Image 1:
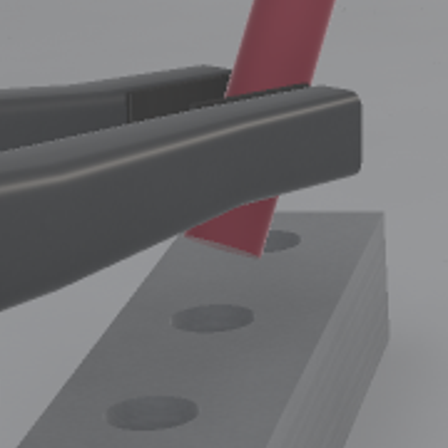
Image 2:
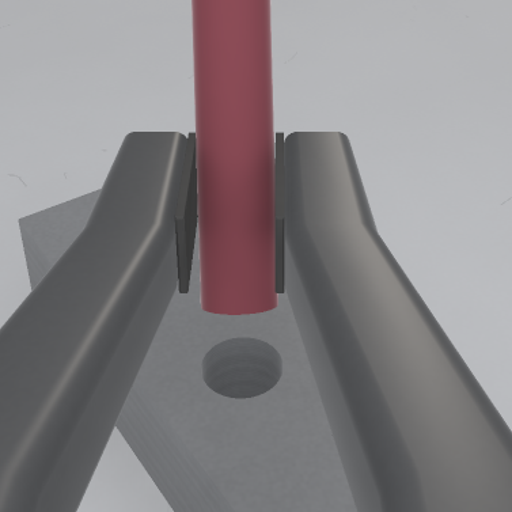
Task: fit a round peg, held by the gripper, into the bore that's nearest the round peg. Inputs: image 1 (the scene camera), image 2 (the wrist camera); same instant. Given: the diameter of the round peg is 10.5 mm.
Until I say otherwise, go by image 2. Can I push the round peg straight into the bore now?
No. Tilt the round peg's tail end 29 deg towards the camera, pivoting on its tip. Move the round peg 2.6 mm towards the camera. Then push it straight in.
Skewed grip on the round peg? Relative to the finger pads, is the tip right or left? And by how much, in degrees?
1 deg right
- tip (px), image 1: [222, 247]
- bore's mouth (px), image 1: [212, 318]
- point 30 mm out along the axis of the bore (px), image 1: [198, 95]
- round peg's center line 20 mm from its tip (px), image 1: [264, 101]
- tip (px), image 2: [239, 305]
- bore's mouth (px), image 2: [242, 366]
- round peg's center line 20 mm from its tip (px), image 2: [235, 157]
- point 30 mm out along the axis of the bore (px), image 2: [234, 190]
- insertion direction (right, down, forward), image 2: [0.01, 0.84, 0.53]
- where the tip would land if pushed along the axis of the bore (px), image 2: [241, 353]
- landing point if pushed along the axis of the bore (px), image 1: [226, 312]
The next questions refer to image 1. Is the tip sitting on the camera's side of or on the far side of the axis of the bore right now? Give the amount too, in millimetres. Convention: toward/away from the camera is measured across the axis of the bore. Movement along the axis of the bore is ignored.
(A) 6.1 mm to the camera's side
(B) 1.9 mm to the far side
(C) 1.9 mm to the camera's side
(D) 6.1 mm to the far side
B
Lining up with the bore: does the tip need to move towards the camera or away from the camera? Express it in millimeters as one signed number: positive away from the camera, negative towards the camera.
-1.9
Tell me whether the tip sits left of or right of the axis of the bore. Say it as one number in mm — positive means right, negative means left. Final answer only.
1.8
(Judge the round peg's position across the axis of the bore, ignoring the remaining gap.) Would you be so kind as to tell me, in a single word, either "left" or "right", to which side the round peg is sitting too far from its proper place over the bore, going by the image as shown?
right
